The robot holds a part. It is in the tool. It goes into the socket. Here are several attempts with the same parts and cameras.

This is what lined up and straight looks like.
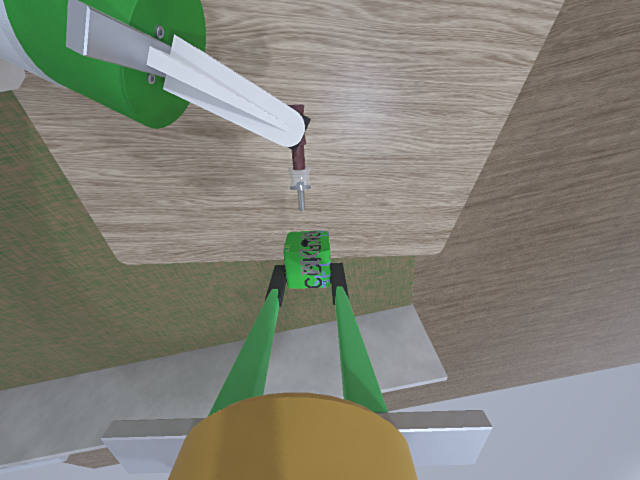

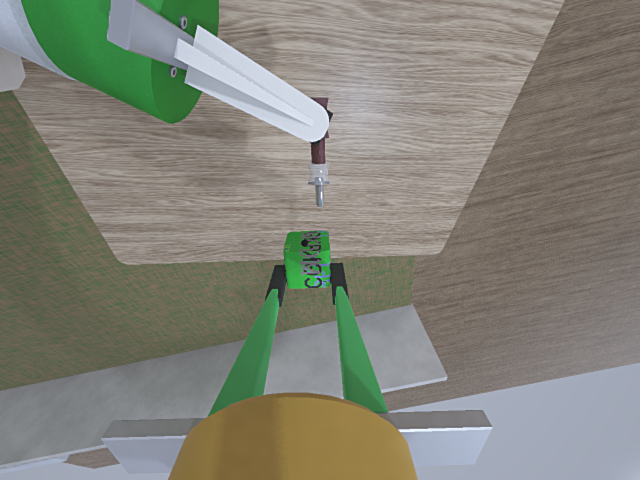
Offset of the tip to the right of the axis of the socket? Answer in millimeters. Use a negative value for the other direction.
+12.0

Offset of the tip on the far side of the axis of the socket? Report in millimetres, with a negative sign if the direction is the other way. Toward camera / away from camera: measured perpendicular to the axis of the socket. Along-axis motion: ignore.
-1.7

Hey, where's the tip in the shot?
(319, 205)

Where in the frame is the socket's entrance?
(304, 242)

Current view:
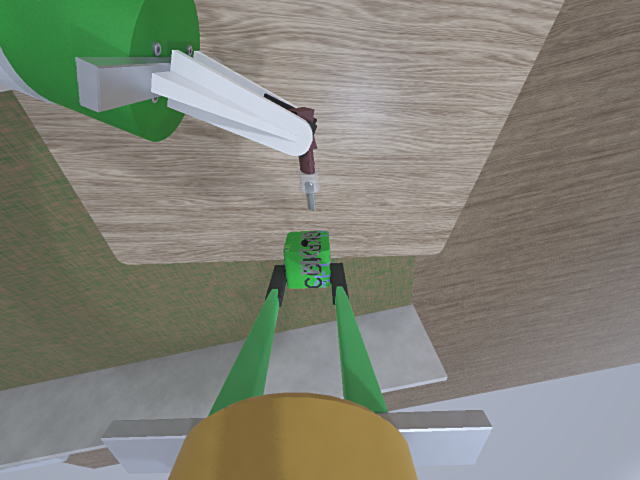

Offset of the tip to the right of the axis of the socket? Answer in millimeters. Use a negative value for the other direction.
+6.5

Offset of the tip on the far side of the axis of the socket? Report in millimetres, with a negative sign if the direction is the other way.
+5.1

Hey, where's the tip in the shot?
(311, 207)

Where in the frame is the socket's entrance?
(304, 242)

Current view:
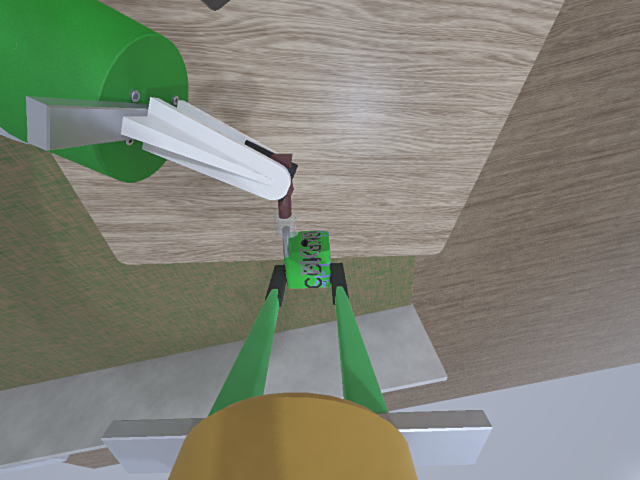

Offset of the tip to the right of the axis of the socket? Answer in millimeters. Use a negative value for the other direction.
-12.4

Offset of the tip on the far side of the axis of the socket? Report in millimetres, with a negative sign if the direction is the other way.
-16.7

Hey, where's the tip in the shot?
(287, 254)

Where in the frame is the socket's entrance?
(304, 242)

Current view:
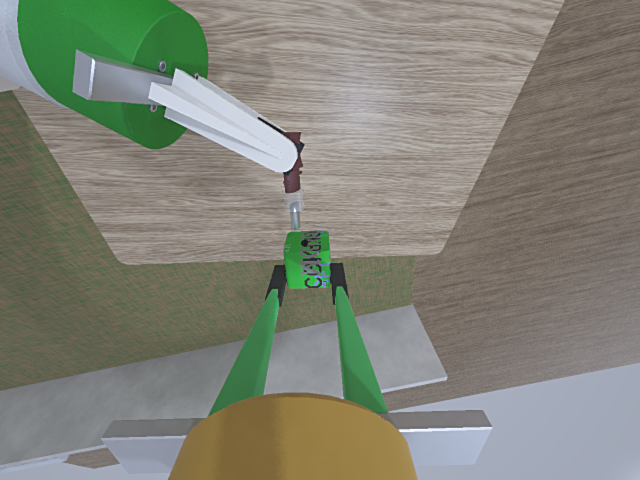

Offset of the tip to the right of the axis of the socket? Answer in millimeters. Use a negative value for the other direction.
-5.1

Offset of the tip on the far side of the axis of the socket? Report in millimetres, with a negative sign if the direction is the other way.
+1.5

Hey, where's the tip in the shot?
(296, 227)

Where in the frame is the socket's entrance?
(304, 242)

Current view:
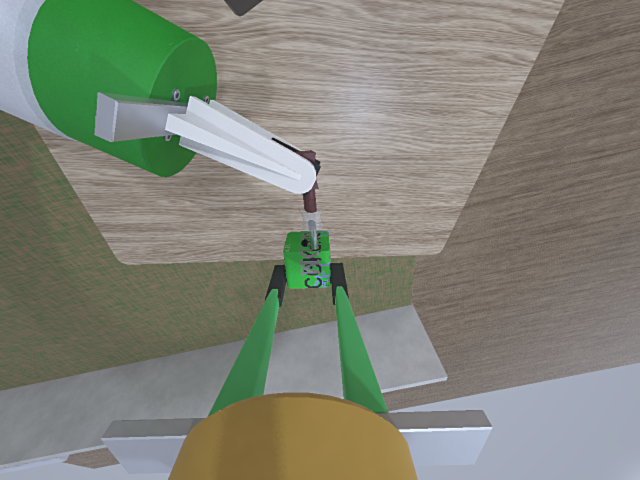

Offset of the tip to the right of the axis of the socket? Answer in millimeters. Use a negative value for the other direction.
+6.6

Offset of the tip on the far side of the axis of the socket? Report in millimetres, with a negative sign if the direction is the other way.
-8.7

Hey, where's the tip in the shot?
(314, 246)

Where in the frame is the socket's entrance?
(304, 242)

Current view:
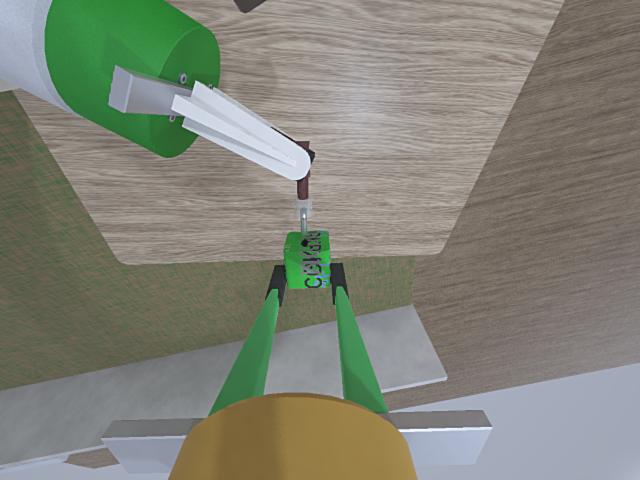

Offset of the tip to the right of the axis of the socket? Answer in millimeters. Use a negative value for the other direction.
+0.2

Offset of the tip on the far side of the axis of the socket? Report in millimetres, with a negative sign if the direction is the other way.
+3.3

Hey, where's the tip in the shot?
(304, 233)

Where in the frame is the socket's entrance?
(304, 242)

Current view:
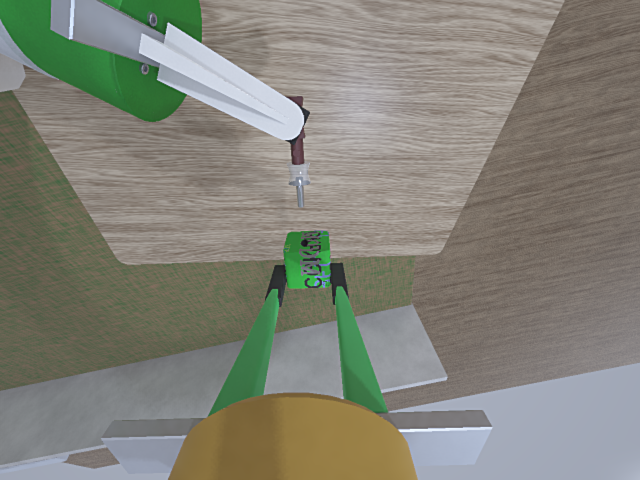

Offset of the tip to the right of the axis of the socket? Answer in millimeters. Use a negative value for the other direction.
-0.5

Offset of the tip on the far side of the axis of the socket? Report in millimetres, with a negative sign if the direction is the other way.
-2.9

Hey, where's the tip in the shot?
(301, 205)

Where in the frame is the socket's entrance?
(304, 242)
